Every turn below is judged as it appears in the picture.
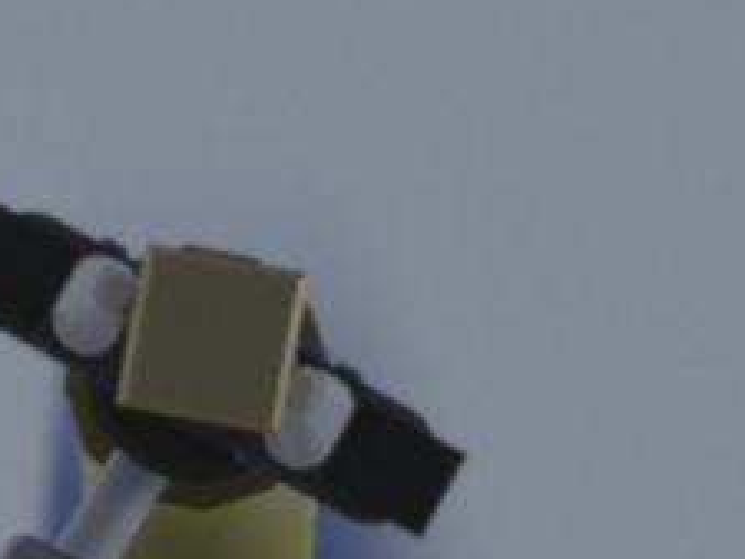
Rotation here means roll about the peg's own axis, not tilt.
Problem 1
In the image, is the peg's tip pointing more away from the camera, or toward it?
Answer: Toward
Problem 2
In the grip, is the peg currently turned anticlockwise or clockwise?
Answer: Anticlockwise
